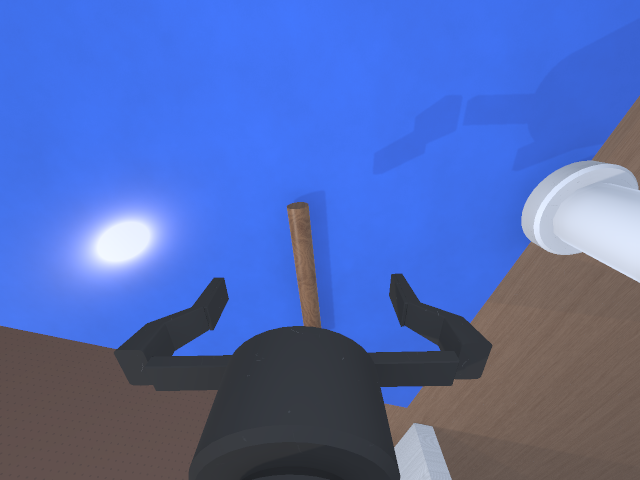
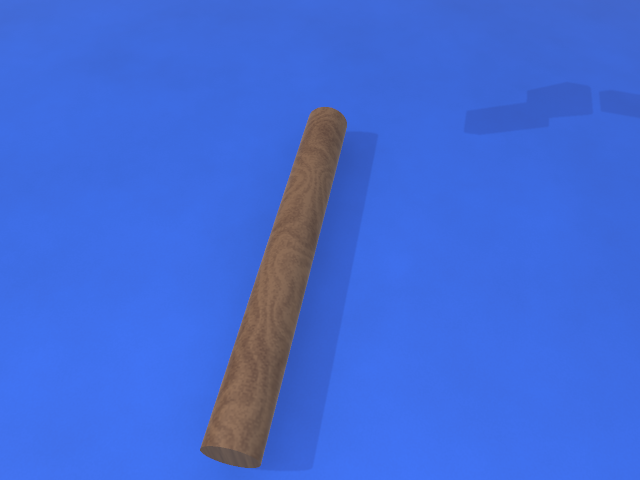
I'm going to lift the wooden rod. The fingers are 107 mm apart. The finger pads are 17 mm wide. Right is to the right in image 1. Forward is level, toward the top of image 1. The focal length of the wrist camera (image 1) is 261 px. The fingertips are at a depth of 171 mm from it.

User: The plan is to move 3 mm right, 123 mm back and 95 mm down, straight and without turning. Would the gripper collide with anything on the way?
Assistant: No.
